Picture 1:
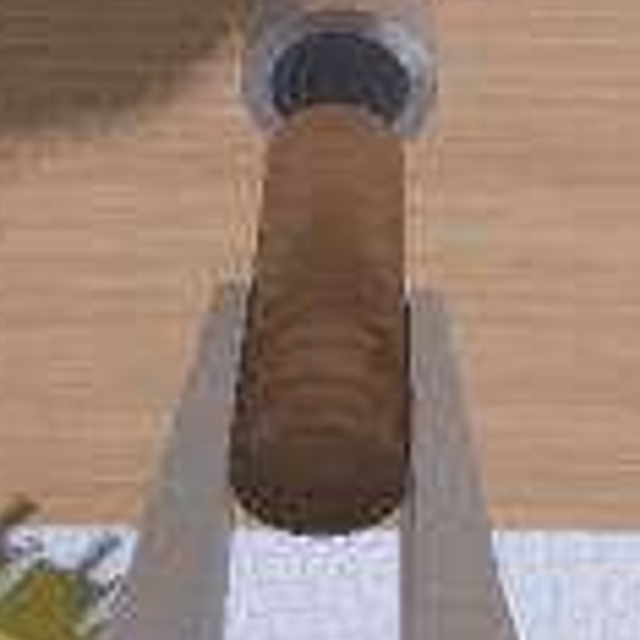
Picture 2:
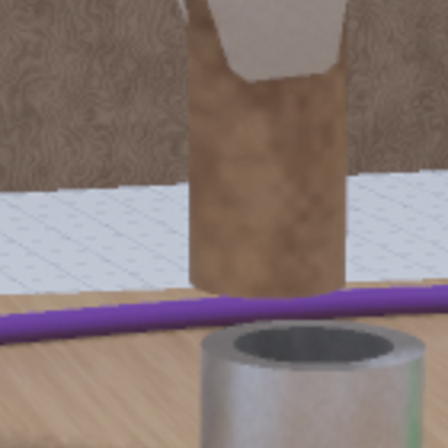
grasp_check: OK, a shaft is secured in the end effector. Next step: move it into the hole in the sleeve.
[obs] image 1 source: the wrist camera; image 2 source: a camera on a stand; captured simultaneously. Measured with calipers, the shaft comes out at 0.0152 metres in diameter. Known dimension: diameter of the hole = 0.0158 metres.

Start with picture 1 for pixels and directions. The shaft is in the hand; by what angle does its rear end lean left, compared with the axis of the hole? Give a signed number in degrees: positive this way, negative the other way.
0
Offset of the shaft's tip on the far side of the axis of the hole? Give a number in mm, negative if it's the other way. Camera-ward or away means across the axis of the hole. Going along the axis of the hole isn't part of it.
5
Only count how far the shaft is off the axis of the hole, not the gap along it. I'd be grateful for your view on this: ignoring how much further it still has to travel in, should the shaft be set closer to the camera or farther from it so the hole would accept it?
closer
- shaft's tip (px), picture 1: [335, 157]
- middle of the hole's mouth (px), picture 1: [339, 88]
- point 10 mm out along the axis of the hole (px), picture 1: [336, 146]
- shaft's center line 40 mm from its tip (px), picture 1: [320, 467]
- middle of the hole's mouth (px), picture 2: [313, 344]
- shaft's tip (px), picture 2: [267, 282]
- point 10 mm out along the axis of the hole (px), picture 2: [315, 244]
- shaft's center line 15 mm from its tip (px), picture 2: [267, 129]
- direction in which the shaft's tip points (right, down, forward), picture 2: [-0.03, 0.96, 0.27]
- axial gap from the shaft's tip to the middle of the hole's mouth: 6 mm
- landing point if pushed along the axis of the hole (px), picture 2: [267, 346]
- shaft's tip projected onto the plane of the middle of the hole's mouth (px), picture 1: [337, 120]
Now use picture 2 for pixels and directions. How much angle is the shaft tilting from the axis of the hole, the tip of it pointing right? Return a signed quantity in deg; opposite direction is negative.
1
